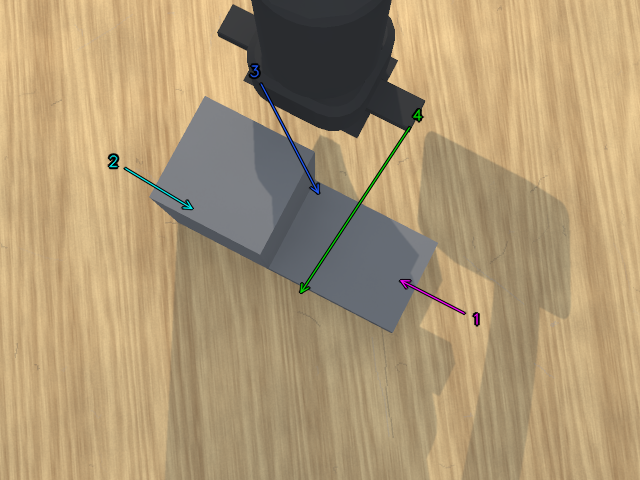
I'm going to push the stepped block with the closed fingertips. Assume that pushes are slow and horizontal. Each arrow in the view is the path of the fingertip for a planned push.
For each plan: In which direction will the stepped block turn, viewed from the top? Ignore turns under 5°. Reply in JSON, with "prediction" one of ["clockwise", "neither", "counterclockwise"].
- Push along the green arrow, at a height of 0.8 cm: {"prediction": "clockwise"}
